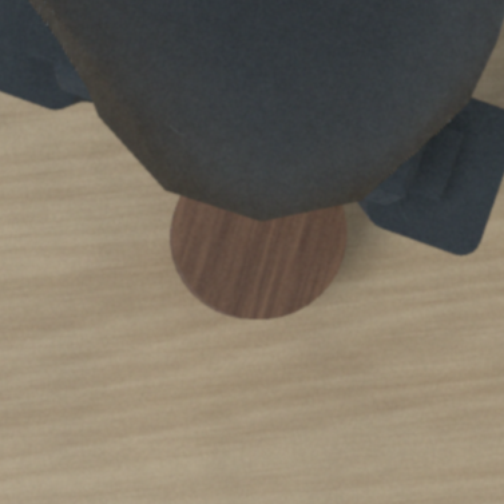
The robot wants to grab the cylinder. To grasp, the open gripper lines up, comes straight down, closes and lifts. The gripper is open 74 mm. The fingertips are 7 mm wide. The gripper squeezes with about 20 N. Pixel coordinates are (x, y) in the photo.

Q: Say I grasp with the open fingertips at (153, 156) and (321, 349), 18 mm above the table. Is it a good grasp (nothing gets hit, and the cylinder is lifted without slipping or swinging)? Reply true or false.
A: true
